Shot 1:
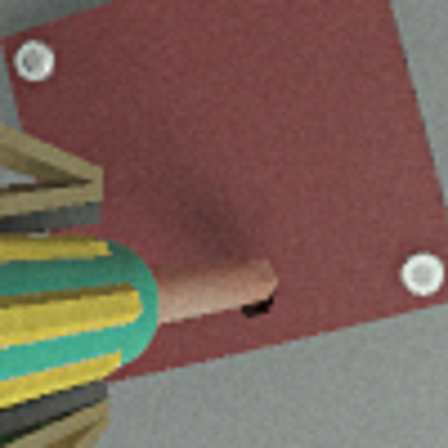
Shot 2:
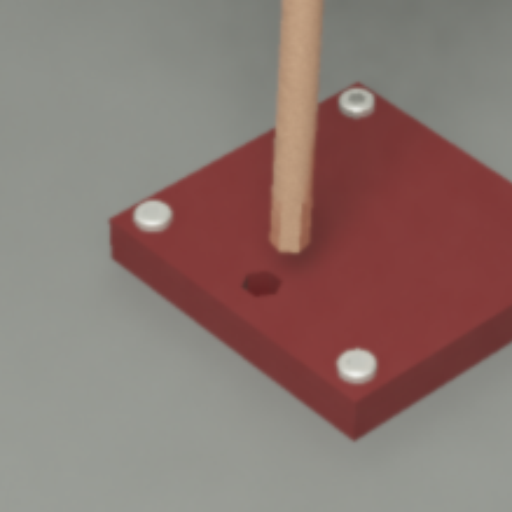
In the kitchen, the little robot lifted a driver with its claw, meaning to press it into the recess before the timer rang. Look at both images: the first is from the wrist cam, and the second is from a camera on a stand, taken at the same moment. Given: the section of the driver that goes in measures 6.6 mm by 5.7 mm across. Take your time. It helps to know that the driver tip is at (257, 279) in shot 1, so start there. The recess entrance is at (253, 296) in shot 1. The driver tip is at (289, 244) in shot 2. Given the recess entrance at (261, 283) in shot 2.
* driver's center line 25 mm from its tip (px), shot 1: (205, 287)
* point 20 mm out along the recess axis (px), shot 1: (223, 316)
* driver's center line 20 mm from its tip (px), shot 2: (295, 142)
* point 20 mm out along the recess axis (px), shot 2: (261, 191)
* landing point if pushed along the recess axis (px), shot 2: (289, 285)
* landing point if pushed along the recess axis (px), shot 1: (269, 272)

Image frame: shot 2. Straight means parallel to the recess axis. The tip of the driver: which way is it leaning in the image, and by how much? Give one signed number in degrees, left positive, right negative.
2°

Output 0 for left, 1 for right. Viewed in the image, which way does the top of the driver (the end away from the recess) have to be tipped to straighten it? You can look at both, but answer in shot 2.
0

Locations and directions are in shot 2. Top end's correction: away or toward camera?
toward

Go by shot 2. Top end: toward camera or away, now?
away

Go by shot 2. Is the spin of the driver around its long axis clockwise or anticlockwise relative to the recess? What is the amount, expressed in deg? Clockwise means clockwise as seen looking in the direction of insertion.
15° clockwise

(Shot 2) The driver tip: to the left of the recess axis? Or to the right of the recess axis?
right

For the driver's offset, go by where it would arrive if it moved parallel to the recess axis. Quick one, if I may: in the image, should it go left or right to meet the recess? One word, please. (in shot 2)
left
